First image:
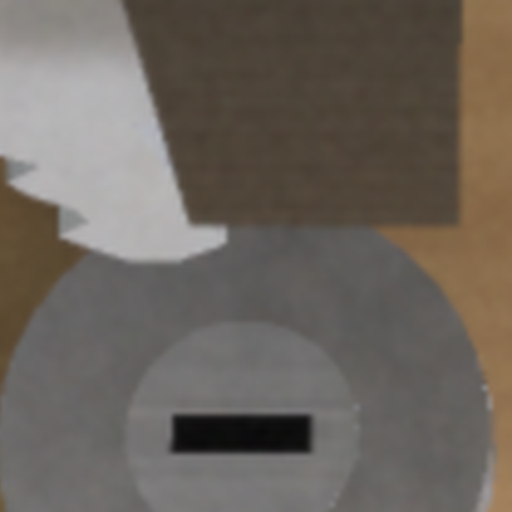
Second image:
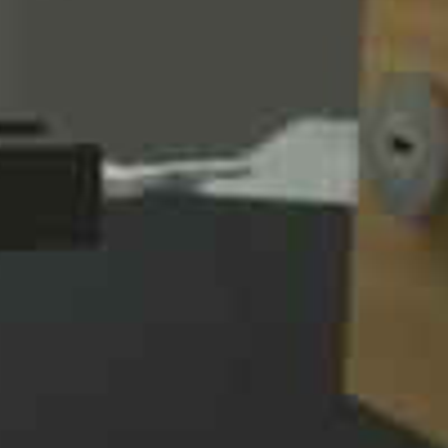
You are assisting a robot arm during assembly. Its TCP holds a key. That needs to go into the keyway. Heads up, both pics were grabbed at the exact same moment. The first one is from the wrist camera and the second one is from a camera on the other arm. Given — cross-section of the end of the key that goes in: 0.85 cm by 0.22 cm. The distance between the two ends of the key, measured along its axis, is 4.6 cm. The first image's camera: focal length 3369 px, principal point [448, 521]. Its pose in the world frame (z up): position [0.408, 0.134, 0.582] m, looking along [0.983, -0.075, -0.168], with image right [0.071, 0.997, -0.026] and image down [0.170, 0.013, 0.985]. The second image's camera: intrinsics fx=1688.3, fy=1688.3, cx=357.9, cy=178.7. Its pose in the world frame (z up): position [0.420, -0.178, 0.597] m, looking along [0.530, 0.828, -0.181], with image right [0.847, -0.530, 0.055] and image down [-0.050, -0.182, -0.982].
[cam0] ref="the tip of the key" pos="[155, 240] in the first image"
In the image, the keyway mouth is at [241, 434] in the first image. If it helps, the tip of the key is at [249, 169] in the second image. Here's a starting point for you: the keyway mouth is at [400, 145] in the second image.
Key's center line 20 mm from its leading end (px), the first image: [62, 131]
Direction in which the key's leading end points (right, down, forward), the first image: [0.13, 0.17, 0.98]
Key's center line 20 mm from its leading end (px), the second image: [158, 175]
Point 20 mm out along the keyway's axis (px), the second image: [316, 149]
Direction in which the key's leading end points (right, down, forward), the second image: [0.81, -0.06, 0.58]
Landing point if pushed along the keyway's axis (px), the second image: [399, 161]
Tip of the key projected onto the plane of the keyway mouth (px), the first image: [244, 381]
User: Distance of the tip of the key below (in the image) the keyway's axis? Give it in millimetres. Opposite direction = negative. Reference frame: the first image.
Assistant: -3.4
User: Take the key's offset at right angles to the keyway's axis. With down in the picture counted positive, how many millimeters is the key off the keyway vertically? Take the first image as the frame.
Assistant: -3.4 mm
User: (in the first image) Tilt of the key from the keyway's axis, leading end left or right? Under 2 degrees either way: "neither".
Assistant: Right
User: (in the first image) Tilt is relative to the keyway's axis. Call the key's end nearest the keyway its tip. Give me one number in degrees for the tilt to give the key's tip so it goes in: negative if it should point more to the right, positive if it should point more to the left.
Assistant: +3°
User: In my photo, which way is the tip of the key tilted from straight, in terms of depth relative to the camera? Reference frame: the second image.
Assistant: Away from the camera
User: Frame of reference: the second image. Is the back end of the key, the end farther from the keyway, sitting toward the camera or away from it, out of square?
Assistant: Toward the camera
